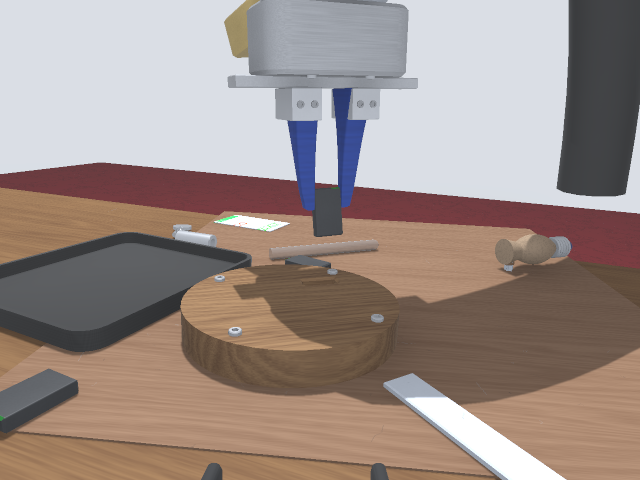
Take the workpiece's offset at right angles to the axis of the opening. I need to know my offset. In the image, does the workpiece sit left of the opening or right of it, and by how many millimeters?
Right of it, 3.7 mm
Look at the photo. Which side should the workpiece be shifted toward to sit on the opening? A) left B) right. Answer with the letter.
A
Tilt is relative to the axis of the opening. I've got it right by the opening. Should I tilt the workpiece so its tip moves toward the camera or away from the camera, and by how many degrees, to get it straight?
Tip away from the camera, 10°
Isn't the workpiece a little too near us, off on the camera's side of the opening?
No
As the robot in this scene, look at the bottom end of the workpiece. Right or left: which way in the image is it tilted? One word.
right
